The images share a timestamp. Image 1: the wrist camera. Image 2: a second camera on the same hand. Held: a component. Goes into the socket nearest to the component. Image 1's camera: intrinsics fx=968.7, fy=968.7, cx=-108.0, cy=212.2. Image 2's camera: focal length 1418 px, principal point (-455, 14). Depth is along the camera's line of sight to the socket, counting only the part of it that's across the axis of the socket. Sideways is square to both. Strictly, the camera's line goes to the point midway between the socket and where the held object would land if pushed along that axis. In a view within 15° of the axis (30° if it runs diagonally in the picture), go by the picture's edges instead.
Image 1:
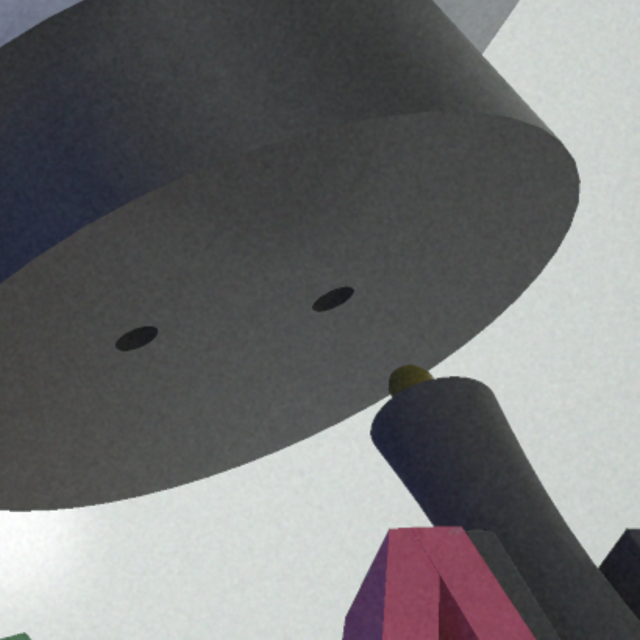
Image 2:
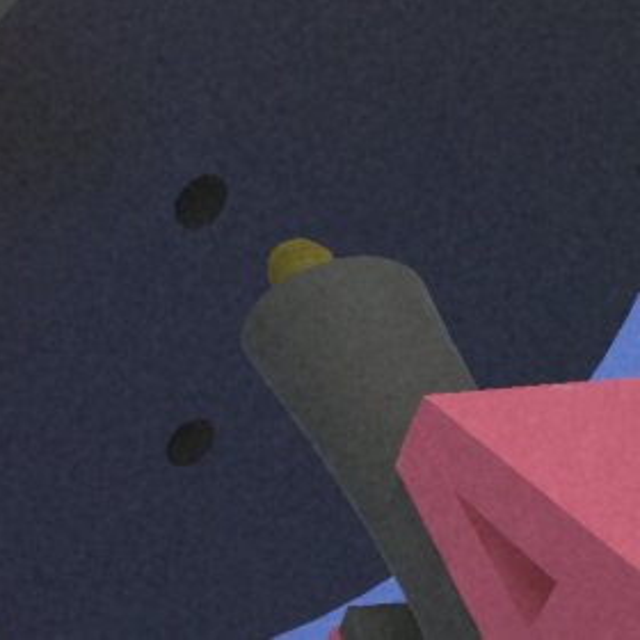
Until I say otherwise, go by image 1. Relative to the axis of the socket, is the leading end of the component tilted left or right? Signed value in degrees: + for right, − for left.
1
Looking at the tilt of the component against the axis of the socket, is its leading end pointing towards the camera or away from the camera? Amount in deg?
21° away
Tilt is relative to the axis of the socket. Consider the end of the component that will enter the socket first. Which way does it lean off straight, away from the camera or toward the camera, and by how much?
Away from the camera, 21°
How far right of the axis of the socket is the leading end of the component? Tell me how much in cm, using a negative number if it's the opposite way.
0.2
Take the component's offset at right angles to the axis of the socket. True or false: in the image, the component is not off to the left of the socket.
True
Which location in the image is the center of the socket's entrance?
(333, 299)
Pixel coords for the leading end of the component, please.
(405, 375)
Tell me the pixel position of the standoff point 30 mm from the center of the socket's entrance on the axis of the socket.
(535, 620)
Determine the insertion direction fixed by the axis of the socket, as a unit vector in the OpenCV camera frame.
[-0.24, -0.76, 0.60]
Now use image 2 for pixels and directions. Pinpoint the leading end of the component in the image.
(292, 255)
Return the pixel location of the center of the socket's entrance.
(201, 202)
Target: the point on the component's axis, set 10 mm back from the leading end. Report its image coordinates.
(374, 386)
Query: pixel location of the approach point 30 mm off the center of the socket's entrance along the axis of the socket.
(628, 488)
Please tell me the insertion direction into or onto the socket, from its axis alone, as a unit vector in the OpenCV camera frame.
[-0.26, -0.34, 0.90]
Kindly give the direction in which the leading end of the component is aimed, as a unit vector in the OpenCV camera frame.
[-0.02, -0.58, 0.81]
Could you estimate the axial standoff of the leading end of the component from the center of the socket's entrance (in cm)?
0.9
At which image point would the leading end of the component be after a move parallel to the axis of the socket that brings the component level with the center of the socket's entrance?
(189, 187)
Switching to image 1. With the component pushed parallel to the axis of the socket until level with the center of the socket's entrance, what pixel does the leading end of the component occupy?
(350, 291)
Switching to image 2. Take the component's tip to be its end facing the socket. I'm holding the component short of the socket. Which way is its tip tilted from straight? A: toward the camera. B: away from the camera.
B
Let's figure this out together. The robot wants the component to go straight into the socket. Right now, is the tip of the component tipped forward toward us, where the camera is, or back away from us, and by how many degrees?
Back away from us, 3 degrees.
